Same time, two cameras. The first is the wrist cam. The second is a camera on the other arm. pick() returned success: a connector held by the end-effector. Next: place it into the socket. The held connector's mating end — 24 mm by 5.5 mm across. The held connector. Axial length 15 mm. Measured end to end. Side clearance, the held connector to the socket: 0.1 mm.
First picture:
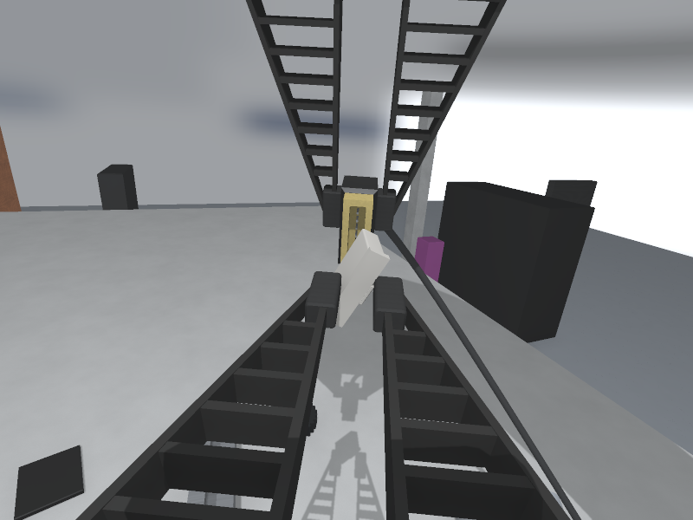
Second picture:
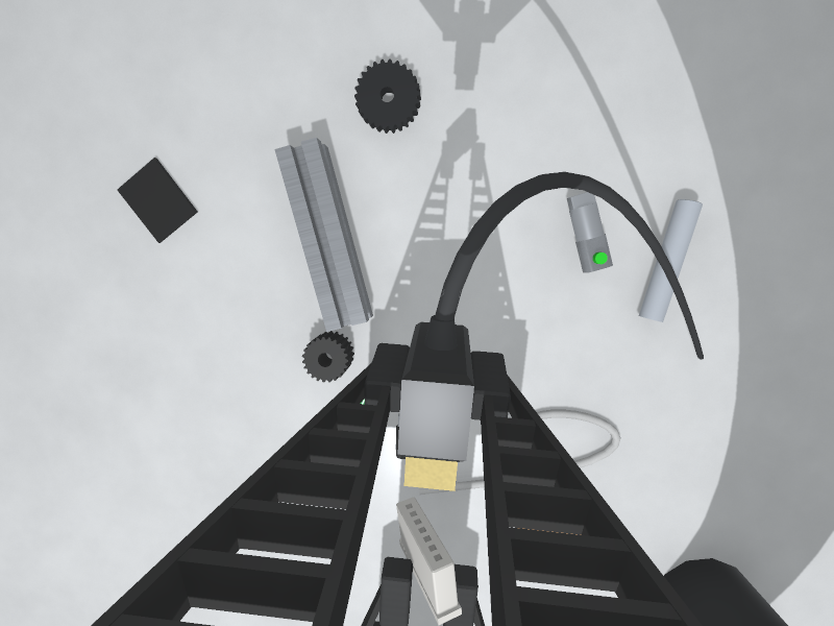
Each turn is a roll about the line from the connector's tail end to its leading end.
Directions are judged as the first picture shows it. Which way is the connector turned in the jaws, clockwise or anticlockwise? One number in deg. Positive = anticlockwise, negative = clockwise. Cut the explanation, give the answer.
-27
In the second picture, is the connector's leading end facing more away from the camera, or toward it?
toward
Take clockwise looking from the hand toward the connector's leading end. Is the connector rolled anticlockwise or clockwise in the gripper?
clockwise
